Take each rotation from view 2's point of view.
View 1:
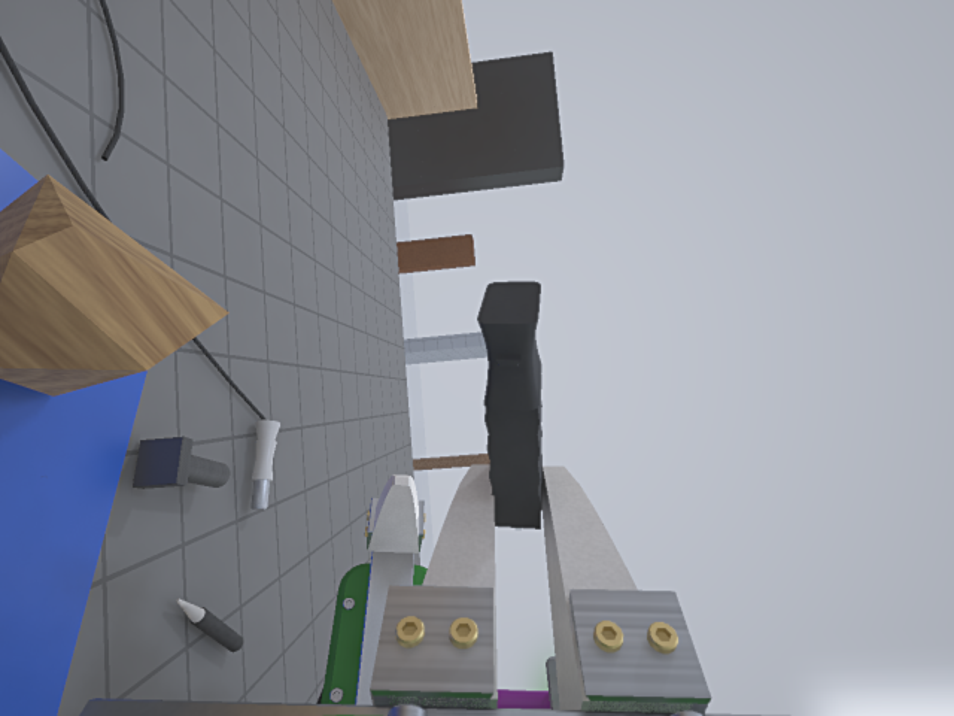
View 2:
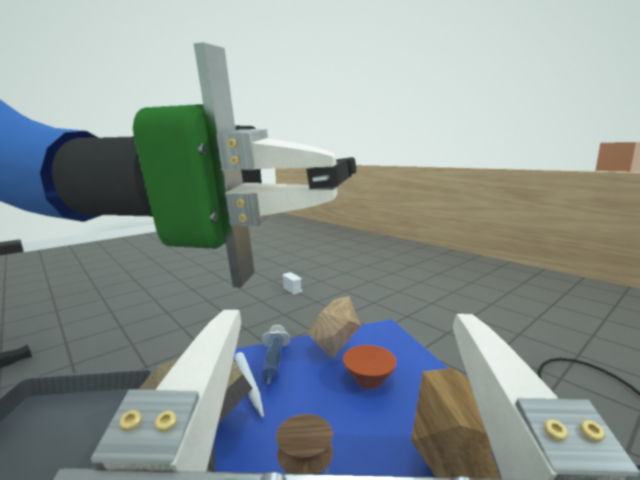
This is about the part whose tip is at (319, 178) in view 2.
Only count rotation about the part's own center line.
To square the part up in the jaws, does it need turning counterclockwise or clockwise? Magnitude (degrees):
clockwise, 6.7°
